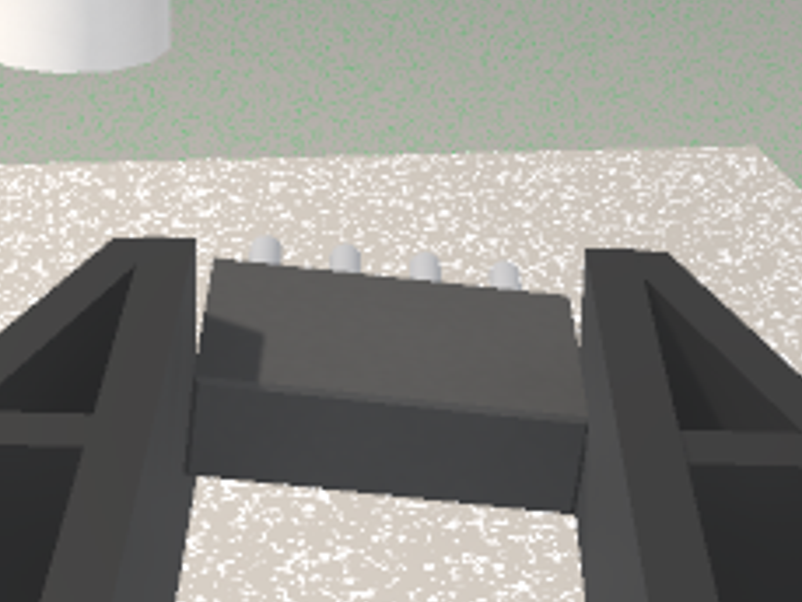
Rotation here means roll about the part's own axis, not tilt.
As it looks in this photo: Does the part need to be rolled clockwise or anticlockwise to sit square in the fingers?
Anticlockwise
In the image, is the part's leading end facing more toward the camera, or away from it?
Away
